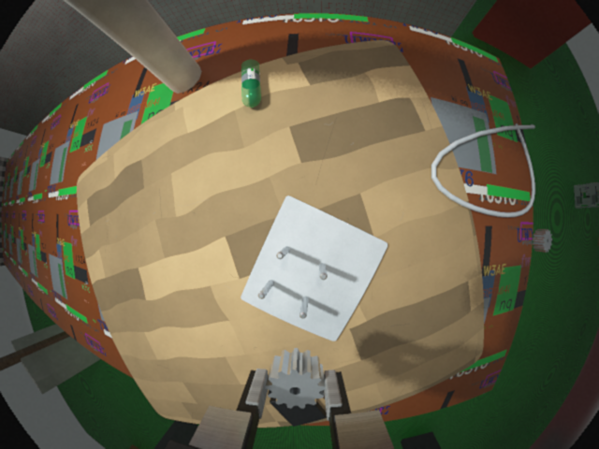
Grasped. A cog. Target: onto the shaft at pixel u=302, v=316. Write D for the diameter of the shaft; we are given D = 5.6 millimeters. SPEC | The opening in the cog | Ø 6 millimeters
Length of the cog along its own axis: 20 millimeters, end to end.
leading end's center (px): (296, 368)
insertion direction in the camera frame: [0.05, 0.00, 1.00]
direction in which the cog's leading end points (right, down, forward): [0.00, 0.00, 1.00]
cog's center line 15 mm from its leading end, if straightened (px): (294, 384)
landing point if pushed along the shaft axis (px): (301, 333)
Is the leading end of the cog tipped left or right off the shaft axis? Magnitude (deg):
left, 3°
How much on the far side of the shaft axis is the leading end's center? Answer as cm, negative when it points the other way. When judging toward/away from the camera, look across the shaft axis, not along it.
1.57
